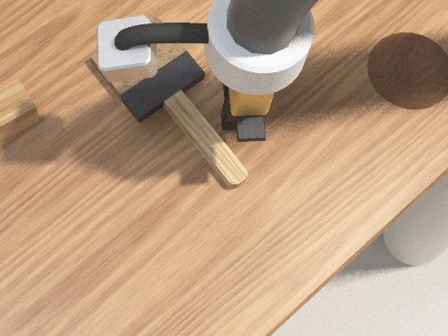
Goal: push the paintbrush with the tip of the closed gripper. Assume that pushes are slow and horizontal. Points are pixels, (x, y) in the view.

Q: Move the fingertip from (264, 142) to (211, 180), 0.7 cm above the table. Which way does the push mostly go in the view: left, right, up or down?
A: left

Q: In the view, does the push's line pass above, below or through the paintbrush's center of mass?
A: Below it

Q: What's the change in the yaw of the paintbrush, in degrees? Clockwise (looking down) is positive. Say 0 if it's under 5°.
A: 20
